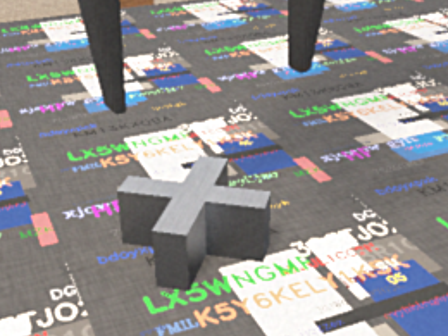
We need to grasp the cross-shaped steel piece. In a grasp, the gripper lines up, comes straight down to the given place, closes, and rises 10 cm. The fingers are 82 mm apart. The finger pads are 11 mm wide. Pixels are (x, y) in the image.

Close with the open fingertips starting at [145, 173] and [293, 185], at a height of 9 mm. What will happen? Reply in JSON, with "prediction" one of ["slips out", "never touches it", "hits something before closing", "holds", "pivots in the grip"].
{"prediction": "never touches it"}
